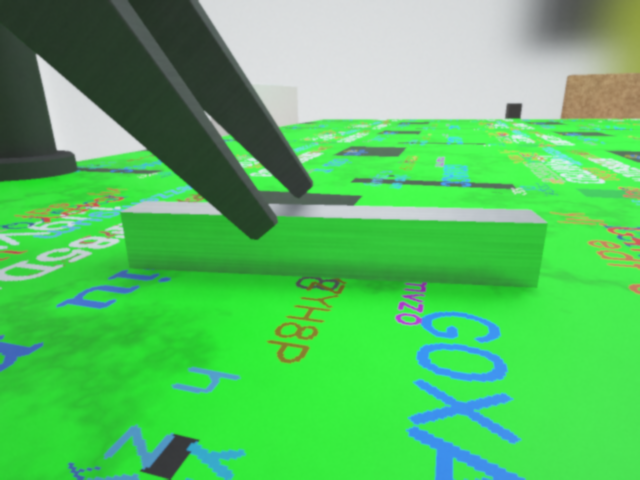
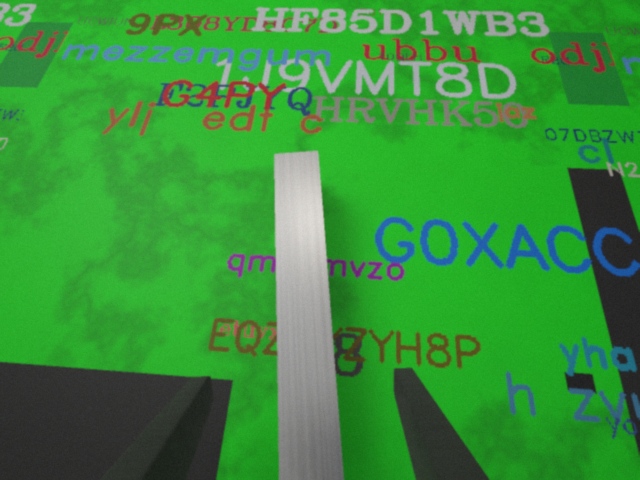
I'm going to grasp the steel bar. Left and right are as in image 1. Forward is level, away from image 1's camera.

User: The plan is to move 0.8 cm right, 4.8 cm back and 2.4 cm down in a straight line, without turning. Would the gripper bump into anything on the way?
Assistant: Yes
